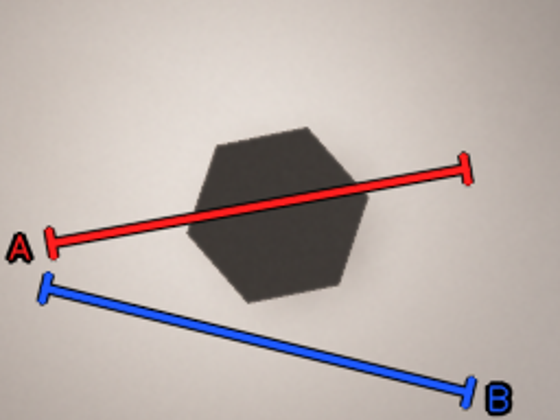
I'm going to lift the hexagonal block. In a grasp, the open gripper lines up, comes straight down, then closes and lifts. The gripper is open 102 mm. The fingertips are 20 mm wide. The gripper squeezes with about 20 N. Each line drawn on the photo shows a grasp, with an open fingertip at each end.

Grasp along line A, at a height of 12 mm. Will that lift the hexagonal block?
Yes.
